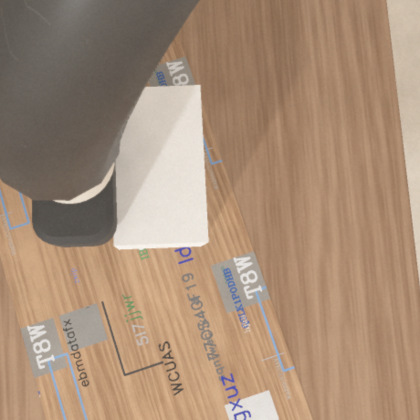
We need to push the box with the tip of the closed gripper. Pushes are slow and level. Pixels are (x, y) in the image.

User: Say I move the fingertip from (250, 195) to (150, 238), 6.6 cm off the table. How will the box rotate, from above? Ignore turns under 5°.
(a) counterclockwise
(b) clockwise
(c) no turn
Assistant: b
